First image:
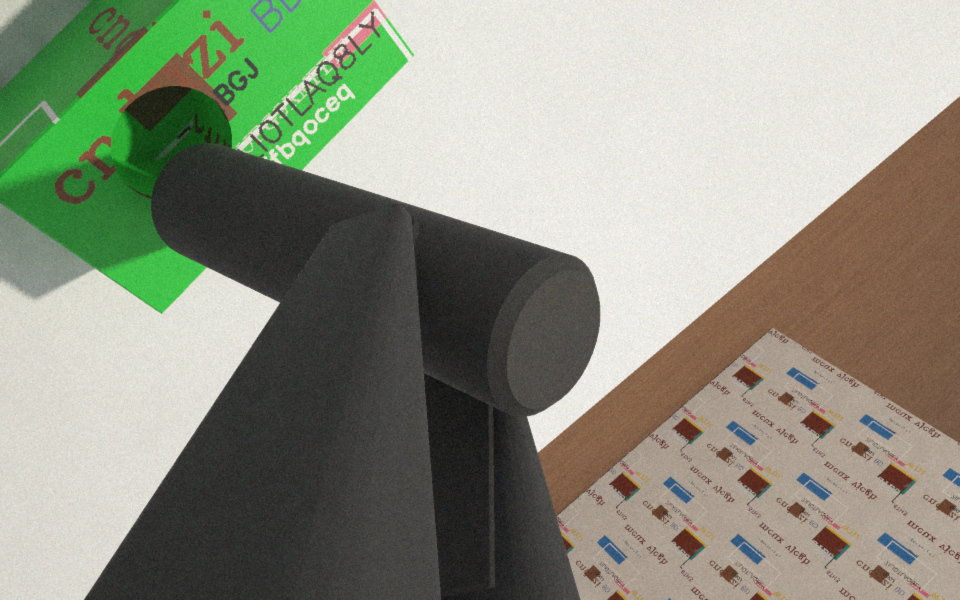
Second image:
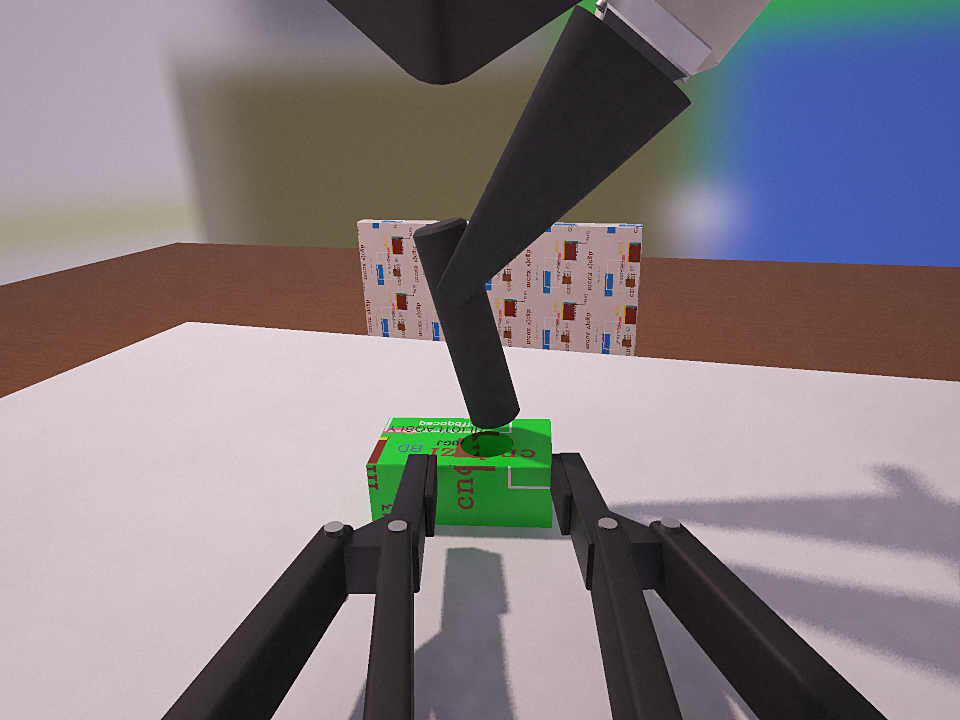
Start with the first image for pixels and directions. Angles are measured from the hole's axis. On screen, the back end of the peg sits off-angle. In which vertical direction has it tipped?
Up

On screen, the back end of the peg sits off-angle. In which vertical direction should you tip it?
Down

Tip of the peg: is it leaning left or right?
Left.

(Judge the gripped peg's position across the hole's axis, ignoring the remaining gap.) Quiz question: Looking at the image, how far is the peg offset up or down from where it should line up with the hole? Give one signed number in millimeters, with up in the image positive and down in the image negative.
-6 mm

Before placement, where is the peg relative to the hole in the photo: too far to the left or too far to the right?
It's too far to the right.
